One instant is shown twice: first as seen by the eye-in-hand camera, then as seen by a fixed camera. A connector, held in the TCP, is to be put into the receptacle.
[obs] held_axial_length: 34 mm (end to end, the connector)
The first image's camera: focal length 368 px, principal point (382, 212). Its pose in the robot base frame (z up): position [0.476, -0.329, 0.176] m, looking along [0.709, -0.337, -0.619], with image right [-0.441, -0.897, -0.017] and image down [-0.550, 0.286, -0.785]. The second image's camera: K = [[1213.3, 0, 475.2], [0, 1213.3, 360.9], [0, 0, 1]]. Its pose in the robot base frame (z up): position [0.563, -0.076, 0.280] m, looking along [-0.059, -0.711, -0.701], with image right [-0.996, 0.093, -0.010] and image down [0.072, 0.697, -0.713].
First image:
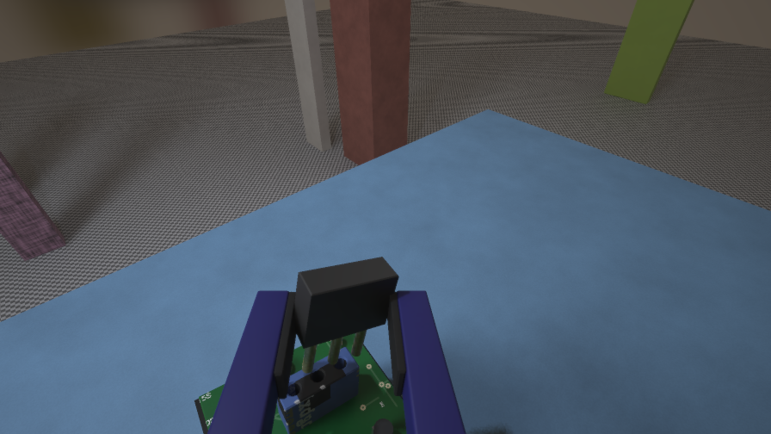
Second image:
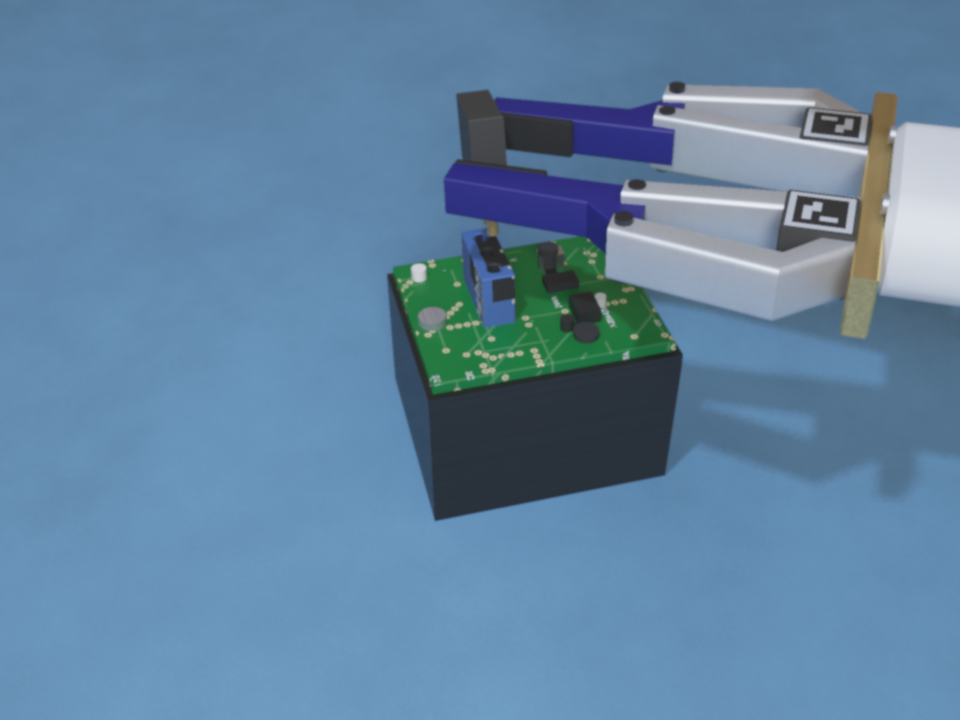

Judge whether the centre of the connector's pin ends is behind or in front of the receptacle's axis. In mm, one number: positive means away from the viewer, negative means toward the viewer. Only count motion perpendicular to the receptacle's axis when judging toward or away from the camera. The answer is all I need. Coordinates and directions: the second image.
4.6
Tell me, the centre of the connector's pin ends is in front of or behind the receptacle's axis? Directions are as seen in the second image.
Behind
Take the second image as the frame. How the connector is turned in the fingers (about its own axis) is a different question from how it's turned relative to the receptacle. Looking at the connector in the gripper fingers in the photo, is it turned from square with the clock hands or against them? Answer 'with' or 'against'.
against
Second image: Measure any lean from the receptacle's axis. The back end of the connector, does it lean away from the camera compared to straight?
Yes
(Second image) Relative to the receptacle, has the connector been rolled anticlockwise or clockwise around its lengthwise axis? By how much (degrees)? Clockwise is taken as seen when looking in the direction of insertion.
Clockwise, 5°
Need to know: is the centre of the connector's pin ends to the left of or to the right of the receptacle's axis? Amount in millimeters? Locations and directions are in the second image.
Right, 0.7 mm
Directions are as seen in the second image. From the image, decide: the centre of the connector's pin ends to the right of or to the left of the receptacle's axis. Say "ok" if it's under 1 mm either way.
ok
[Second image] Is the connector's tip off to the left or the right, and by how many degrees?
The right, 3°
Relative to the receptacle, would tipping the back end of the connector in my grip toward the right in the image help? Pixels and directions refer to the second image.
Yes
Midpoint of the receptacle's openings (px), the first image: (317, 375)
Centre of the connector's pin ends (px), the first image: (332, 360)
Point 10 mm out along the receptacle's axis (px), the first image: (316, 356)
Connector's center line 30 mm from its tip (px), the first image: (348, 284)
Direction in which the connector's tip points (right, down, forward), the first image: [-0.20, 0.86, 0.47]
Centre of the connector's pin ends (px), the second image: (488, 222)
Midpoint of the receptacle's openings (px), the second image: (487, 252)
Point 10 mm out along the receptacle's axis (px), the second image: (486, 221)
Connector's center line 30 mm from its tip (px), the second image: (479, 117)
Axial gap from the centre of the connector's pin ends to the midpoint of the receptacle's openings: 6.7 mm
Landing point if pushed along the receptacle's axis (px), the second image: (489, 243)
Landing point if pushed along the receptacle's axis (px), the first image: (332, 372)
